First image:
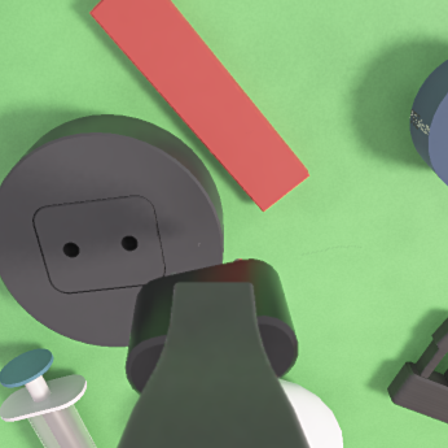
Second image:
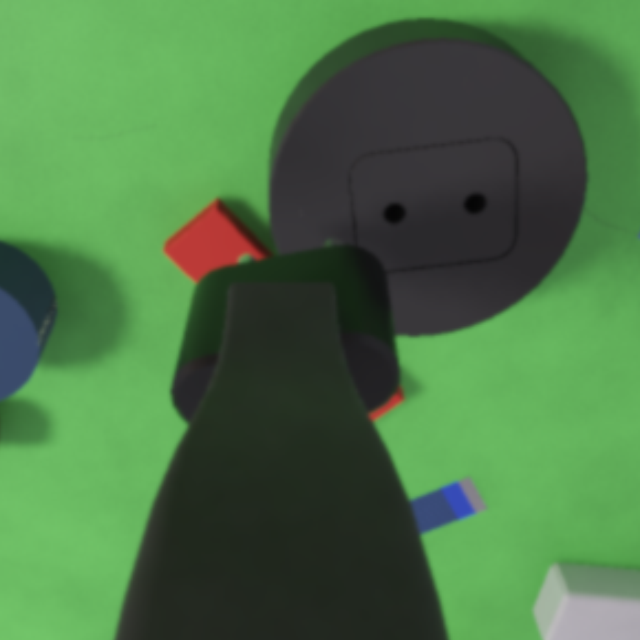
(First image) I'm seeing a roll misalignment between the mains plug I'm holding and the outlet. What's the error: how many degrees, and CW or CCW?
5° CCW

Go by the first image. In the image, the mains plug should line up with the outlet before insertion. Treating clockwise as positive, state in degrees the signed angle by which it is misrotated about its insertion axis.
-5°

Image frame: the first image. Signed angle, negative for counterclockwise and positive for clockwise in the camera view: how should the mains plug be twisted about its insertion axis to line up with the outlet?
5°

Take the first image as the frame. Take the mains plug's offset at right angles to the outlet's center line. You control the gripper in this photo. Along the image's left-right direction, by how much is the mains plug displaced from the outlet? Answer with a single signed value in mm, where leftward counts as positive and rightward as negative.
-33.0 mm

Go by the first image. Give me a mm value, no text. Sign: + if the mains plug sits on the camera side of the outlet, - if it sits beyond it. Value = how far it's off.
10.0

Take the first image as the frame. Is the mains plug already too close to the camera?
Yes

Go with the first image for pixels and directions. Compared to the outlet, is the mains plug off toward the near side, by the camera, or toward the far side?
Toward the near side, 10.0 mm.

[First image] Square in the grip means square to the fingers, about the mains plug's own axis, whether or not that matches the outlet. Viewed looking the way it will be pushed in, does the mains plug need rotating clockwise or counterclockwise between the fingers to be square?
clockwise

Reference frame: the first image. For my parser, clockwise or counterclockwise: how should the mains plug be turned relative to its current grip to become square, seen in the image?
clockwise

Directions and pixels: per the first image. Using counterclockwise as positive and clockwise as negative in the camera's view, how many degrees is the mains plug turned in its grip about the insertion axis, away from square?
+13°
